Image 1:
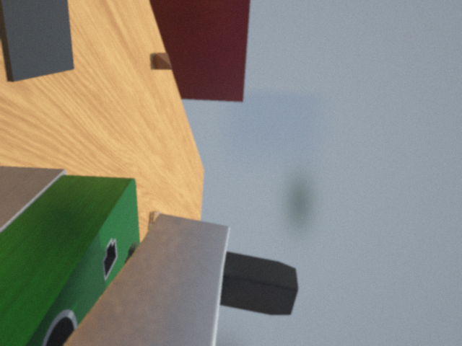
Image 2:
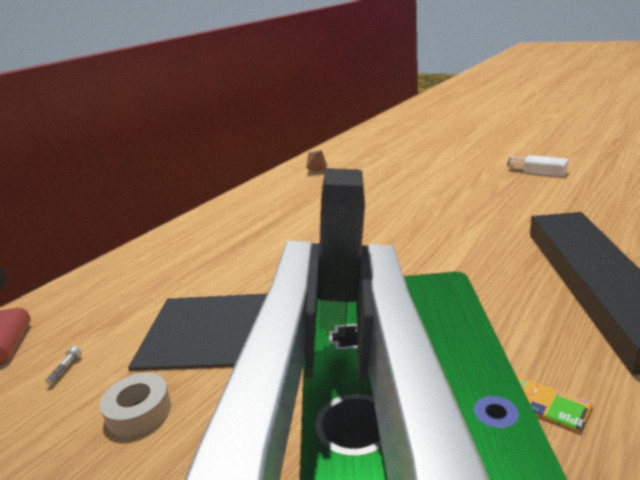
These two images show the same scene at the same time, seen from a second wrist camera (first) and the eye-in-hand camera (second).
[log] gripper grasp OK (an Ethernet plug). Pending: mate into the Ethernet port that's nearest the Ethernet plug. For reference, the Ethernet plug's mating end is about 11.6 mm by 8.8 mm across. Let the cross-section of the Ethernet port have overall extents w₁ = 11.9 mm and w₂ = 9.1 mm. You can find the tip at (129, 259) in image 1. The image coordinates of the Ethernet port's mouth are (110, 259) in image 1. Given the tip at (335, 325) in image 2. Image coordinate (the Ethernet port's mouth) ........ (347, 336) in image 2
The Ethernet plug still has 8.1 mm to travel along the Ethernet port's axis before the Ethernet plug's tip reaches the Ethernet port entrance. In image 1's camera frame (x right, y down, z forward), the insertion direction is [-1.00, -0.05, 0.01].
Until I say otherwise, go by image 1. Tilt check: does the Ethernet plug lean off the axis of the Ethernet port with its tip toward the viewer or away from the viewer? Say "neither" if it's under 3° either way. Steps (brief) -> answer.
If it were straight, the Ethernet plug would be seen about 75° from end-on
It's seen about 77° from end-on
Its tail end leans 77 - 75 = 2° away from the viewer, so its tip points toward the viewer
=> neither
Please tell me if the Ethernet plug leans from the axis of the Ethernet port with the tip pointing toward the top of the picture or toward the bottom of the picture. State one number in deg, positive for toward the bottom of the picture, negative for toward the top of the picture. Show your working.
Tip at (129, 259)
50 mm back along its center line: (277, 288)
If it were straight, that would be at (280, 266)
The difference has a component of 21.3 px toward the bottom of the picture
At about 3.12 px/mm, that's 21.3 / 3.12 = 6.8 mm
Its tail end leans asin(6.8 / 50) = 8° that way, so its tip points toward the top of the picture
=> -8
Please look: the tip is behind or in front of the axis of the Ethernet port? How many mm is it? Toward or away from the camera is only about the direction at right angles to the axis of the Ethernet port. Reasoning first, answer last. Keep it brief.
Image 1: tip at (129, 259), Ethernet port at (110, 259)
Image 2: tip at (335, 325), Ethernet port at (347, 336)
Let g be the gap along the axis, d the offset away from image 1's camera, and s the offset downward in image 1
s ≈ -0.3 mm
In image 1 it looks 6.1 mm out along the axis: 0.96 g + 0.3 d = 6.1
In image 2 it looks -3.7 mm across the axis (right is positive): 0.62 d + 0.79 s = -3.7
Solving: g = 8.1 mm, d = -5.6 mm
=> In front, 5.6 mm
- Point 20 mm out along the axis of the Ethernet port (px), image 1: (167, 262)
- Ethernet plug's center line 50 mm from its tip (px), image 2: (343, 193)
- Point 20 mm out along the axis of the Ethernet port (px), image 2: (342, 288)
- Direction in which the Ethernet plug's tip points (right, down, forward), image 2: [-0.03, 0.86, 0.50]
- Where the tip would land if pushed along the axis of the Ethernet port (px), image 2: (337, 344)
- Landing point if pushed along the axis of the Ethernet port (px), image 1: (105, 257)
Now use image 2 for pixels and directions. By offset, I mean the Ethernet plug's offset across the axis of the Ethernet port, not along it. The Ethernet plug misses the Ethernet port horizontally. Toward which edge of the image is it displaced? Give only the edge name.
left
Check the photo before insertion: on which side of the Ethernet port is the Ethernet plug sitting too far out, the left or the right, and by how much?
The left, 3.7 mm
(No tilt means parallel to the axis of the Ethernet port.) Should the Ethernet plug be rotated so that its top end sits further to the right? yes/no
no
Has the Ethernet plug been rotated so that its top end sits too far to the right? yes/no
yes
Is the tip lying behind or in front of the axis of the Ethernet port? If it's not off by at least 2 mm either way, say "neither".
In front
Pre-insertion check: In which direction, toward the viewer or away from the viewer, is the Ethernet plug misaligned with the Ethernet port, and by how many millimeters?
Toward the viewer, 4.2 mm
